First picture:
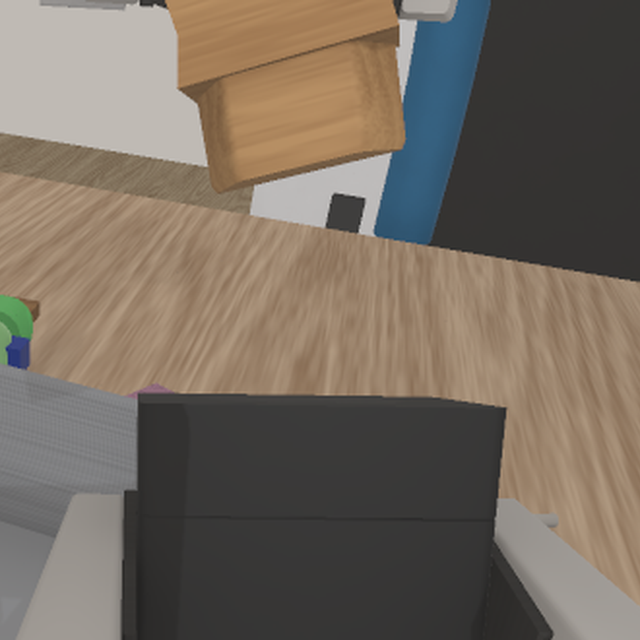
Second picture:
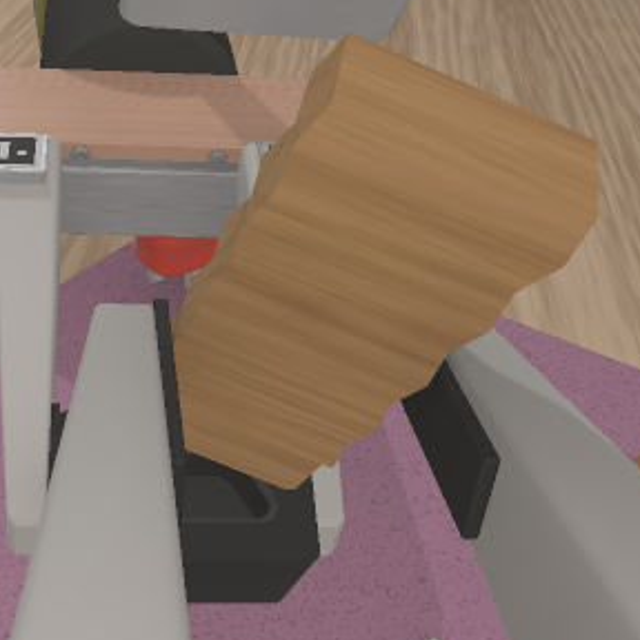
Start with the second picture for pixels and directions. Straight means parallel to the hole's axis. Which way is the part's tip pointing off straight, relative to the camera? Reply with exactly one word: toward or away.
toward

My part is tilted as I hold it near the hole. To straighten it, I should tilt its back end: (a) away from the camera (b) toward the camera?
b

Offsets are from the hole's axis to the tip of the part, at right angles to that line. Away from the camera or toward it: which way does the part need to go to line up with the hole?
away

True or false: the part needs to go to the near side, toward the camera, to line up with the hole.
False

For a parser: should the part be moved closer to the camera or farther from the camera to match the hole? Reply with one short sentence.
It should be moved farther from the camera.

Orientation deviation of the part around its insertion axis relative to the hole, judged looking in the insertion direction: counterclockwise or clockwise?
clockwise

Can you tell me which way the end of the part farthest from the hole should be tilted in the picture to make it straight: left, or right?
Left

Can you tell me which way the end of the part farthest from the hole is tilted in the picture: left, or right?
Right

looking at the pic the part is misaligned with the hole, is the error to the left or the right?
to the right

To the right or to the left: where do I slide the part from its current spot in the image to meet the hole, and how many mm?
To the left, 2 mm

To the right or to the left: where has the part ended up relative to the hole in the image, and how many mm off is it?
To the right, 2 mm
